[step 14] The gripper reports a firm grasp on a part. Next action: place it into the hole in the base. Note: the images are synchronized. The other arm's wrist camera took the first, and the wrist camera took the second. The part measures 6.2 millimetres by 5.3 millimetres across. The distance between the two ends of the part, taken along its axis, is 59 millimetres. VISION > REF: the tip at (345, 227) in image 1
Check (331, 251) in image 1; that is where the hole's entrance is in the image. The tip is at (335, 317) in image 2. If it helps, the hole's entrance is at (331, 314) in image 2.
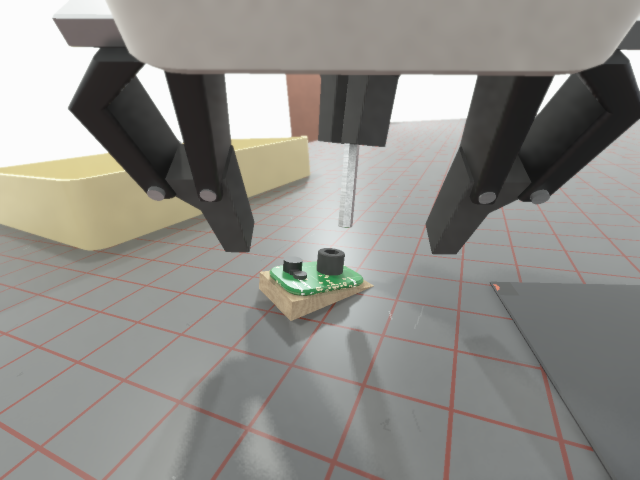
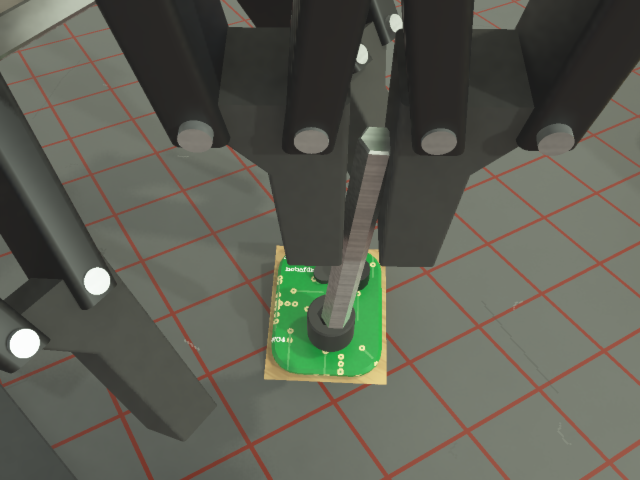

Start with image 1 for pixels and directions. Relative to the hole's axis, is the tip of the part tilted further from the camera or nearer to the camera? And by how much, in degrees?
nearer, 4.9°
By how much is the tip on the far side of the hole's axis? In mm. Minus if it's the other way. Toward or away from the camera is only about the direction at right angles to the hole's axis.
4.6
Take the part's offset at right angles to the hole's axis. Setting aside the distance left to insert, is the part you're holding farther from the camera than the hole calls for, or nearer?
Farther
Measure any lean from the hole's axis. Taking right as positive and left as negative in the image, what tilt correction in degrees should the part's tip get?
-2.0°
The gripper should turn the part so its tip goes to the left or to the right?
So the tip goes to the left.
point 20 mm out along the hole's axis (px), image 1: (336, 204)
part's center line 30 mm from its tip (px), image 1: (351, 154)
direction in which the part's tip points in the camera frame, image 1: [-0.07, 0.98, 0.19]
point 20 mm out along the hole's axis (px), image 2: (332, 269)
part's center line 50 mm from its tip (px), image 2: (369, 177)
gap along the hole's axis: 10.2 mm
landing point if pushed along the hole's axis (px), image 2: (334, 339)
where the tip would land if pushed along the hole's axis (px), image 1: (342, 249)
